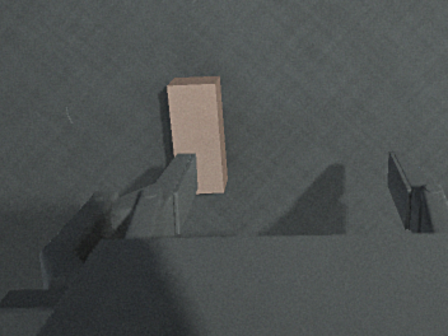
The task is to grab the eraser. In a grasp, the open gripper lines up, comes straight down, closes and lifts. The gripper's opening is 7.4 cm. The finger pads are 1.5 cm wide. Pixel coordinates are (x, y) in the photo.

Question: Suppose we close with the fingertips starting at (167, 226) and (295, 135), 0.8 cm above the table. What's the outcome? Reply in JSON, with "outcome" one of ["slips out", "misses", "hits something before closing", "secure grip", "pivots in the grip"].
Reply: {"outcome": "slips out"}
